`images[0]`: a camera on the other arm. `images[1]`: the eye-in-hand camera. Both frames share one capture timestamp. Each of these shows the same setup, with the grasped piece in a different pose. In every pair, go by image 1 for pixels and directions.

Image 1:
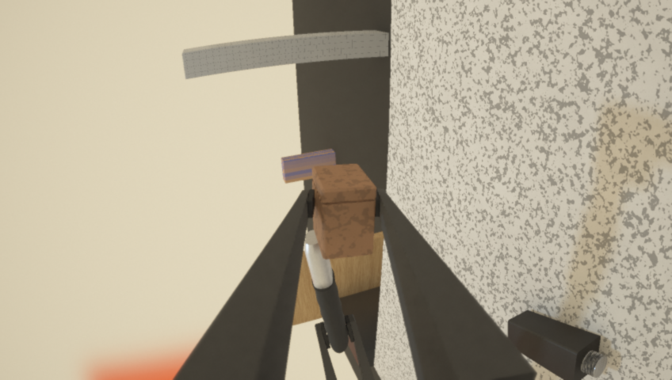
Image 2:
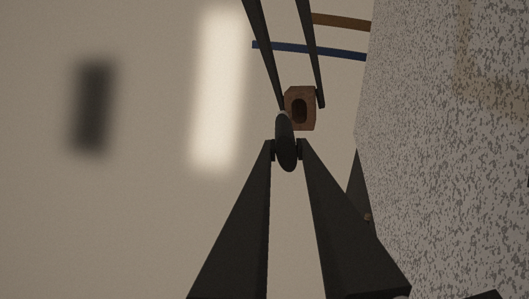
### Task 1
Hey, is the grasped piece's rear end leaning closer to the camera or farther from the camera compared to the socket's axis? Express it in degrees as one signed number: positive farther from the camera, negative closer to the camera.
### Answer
+1

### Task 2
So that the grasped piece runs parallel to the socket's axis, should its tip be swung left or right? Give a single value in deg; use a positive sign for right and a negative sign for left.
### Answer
+10

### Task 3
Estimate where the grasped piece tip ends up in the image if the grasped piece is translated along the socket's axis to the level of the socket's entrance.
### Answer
(312, 235)

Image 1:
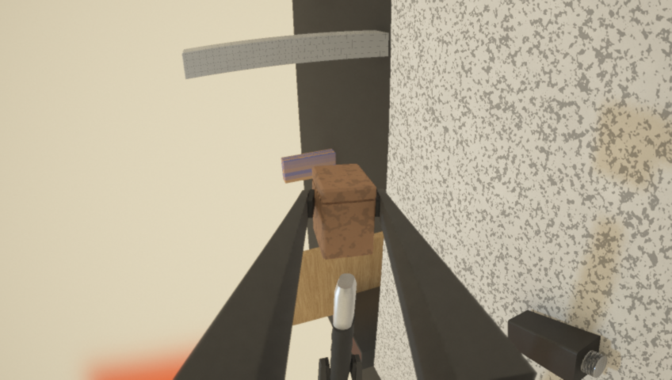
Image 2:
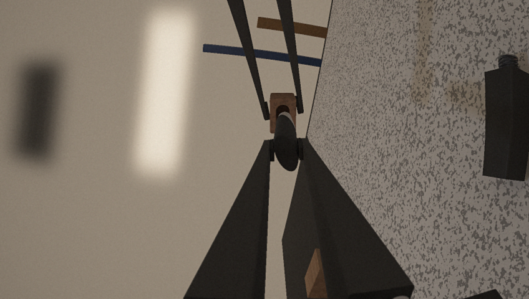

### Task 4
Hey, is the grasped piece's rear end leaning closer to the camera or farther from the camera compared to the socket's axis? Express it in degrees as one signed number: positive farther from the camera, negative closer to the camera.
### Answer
-2

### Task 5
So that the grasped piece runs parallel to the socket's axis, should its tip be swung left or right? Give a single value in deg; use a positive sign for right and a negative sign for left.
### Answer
-2

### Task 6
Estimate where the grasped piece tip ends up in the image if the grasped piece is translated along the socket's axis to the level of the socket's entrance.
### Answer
(346, 240)

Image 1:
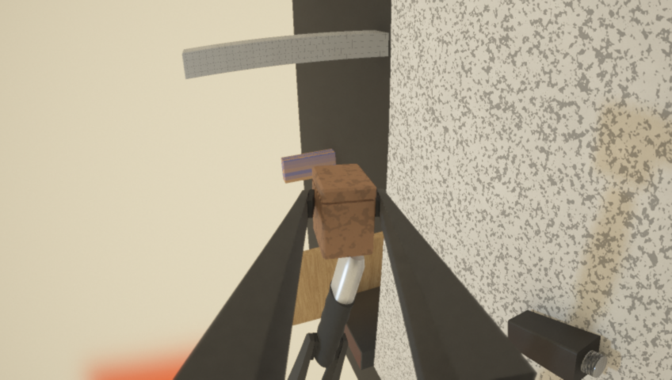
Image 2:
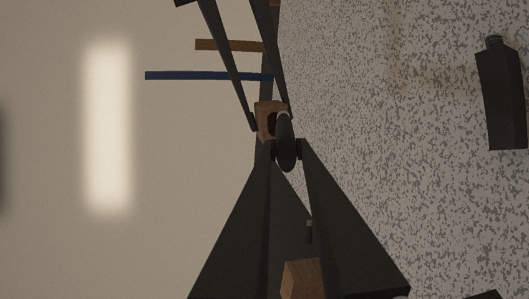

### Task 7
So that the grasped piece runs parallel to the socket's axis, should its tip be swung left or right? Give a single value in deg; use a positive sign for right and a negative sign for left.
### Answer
-13

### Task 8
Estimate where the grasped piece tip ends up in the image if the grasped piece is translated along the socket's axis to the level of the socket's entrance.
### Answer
(354, 242)
